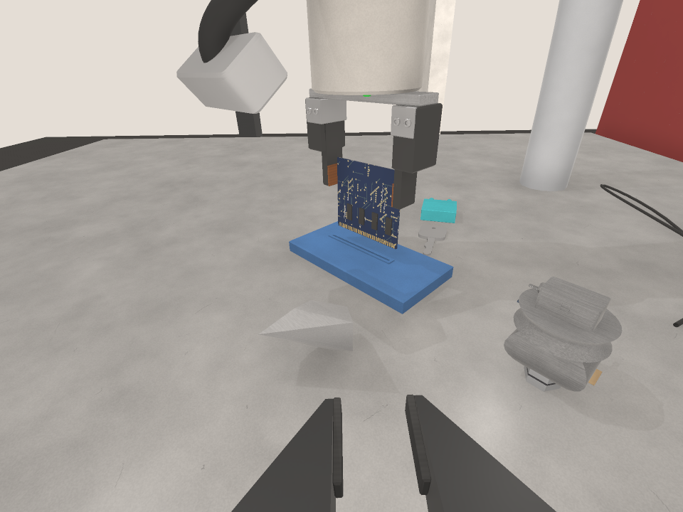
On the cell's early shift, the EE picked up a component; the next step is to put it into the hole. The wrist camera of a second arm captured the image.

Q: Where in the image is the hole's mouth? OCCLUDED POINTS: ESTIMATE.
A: (359, 246)
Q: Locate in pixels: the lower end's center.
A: (365, 236)
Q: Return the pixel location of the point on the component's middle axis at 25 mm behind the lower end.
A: (366, 207)
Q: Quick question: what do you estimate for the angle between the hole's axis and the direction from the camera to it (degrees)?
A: 62
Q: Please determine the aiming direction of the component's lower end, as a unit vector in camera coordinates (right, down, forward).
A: [0.01, 0.88, 0.48]
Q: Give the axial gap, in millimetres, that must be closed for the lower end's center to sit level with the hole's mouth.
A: 11.0 mm
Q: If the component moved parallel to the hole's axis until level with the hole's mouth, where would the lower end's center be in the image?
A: (365, 248)
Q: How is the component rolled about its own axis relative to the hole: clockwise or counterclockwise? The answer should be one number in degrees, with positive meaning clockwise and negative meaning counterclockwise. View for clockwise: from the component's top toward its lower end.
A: 1
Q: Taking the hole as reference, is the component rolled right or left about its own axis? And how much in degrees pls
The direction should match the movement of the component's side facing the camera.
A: 1° left
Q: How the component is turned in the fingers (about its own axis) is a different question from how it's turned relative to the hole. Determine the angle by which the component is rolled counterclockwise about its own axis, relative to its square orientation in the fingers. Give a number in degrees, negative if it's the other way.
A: 0
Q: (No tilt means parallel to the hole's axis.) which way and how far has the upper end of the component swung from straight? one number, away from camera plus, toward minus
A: +2°
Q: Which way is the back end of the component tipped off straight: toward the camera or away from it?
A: The back end is tipped away from the camera.
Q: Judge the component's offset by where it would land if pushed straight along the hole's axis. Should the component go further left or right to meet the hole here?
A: left
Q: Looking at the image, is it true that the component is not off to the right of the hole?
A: No
